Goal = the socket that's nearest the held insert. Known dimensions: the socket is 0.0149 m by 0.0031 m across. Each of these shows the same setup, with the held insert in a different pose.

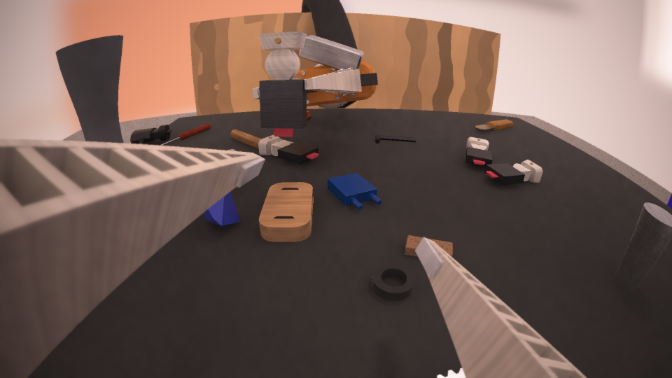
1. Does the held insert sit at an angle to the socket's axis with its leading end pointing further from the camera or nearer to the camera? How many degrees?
5 degrees nearer
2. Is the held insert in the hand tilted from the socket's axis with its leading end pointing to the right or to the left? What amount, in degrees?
1 degree left
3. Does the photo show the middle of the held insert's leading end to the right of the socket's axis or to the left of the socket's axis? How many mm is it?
2.2 mm left
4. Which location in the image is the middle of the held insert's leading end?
(284, 136)

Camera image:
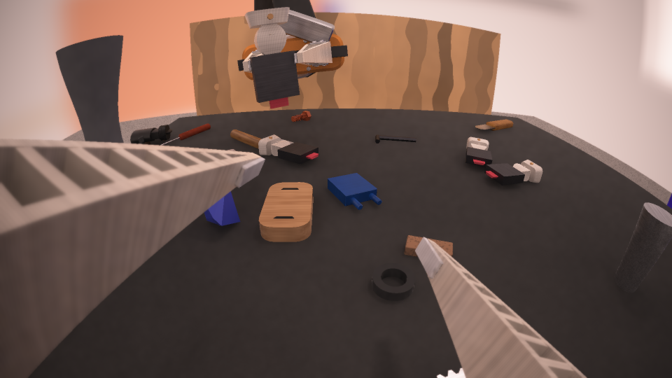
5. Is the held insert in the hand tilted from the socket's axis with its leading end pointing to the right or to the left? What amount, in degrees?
6 degrees right
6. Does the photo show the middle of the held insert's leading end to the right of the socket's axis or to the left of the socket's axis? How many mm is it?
4.7 mm left
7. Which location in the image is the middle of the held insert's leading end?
(279, 106)

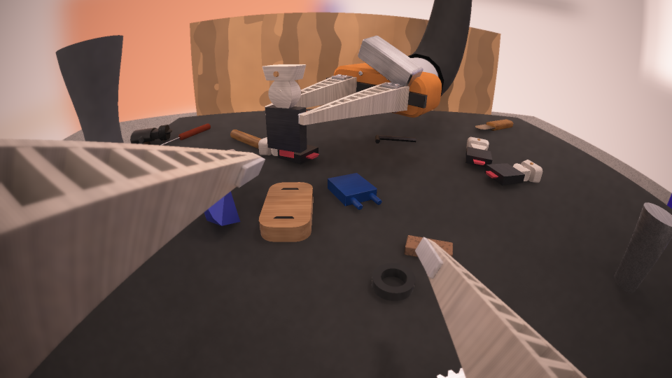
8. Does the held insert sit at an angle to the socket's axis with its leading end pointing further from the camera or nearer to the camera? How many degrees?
0 degrees
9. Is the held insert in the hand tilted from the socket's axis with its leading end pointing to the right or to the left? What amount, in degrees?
0 degrees
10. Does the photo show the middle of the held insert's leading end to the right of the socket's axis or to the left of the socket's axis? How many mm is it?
0.4 mm left
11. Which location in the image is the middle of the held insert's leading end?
(287, 156)

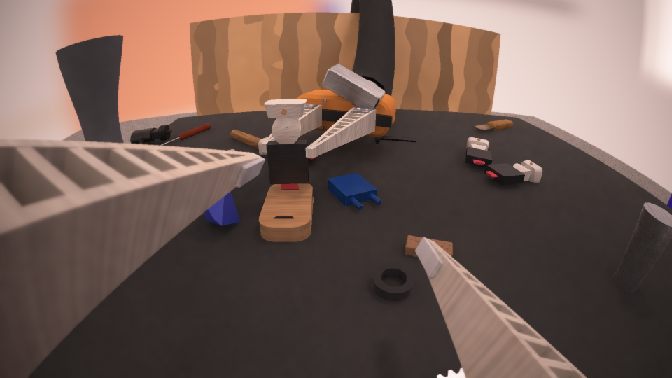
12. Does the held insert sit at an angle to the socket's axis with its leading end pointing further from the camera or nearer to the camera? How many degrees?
0 degrees
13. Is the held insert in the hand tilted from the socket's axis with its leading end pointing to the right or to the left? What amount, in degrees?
0 degrees
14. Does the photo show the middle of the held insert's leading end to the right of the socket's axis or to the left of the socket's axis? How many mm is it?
0.0 mm
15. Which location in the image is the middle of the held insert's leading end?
(290, 188)

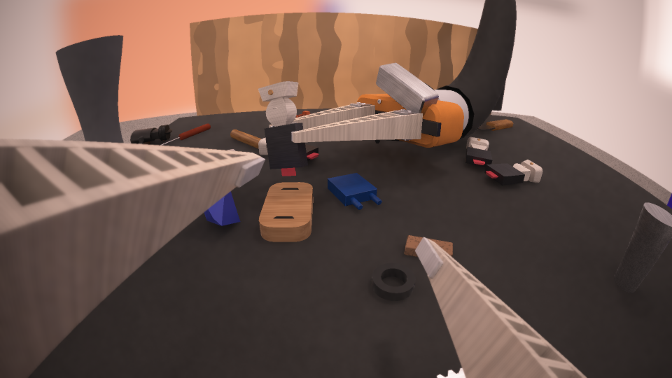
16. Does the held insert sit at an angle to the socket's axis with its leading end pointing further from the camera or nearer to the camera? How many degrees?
17 degrees nearer
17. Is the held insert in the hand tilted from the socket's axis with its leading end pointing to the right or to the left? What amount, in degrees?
5 degrees right
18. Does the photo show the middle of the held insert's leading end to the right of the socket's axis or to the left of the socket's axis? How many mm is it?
0.5 mm right
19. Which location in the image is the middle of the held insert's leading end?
(289, 175)
